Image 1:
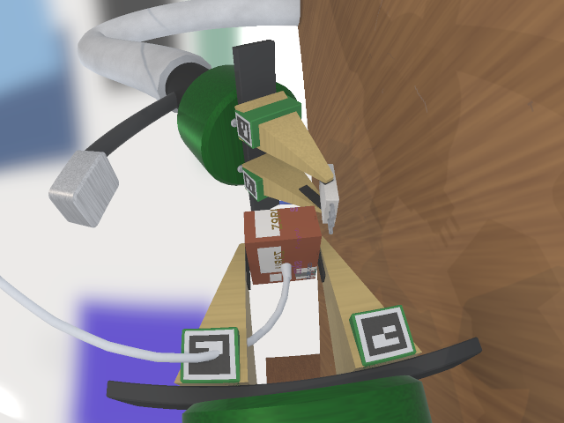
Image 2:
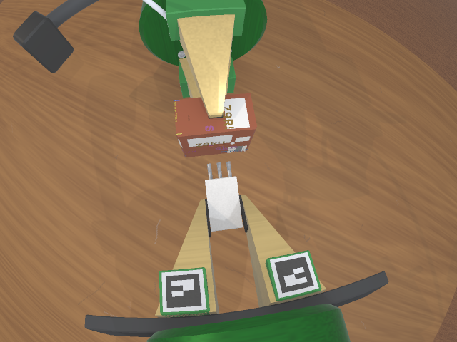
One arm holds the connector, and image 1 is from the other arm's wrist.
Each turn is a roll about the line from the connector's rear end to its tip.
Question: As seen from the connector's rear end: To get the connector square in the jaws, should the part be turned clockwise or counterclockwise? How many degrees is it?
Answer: 0°
